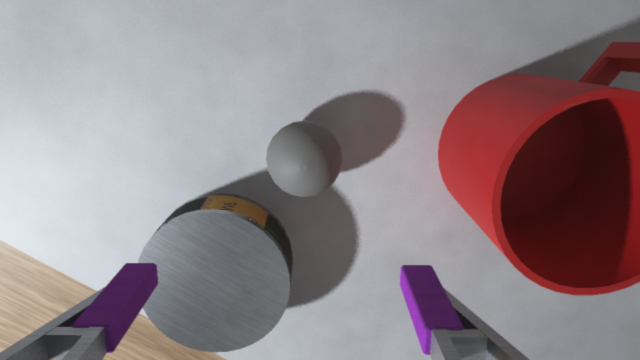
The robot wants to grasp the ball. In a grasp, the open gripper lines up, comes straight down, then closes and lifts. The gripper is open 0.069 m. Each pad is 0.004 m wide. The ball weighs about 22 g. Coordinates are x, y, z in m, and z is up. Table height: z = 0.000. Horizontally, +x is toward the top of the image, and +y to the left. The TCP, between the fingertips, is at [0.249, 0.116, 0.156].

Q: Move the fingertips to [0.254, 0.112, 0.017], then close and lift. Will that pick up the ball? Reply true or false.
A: true

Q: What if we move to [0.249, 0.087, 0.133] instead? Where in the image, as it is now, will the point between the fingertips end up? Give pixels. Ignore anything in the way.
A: [373, 243]

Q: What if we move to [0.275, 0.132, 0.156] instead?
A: [218, 188]
